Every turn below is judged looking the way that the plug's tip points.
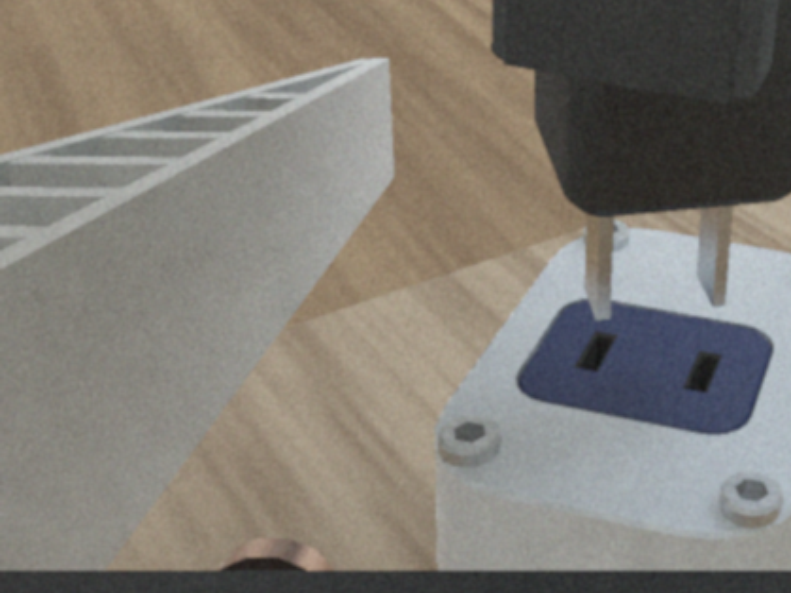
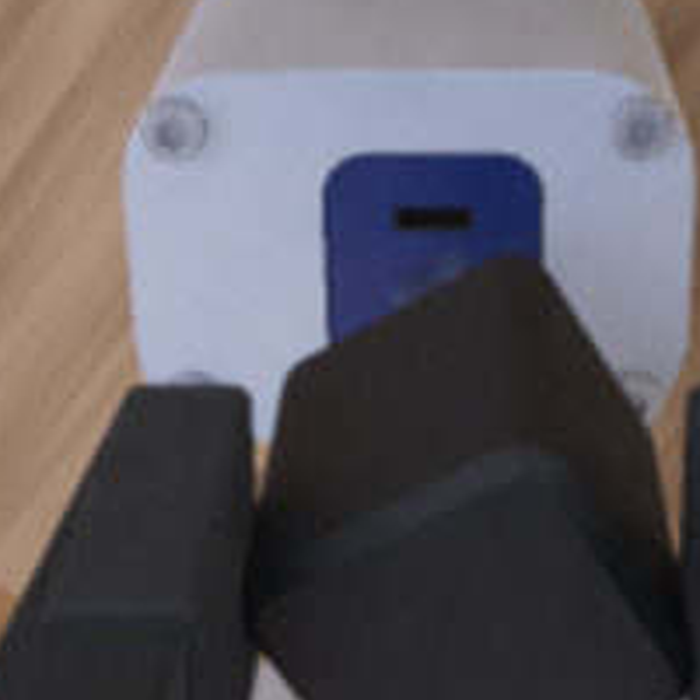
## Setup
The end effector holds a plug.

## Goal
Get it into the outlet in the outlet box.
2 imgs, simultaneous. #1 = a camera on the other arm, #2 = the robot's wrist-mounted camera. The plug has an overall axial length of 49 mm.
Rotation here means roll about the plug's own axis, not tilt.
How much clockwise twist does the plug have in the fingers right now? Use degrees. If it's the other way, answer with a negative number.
-30
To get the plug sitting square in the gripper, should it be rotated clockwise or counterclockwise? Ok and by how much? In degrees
30° clockwise
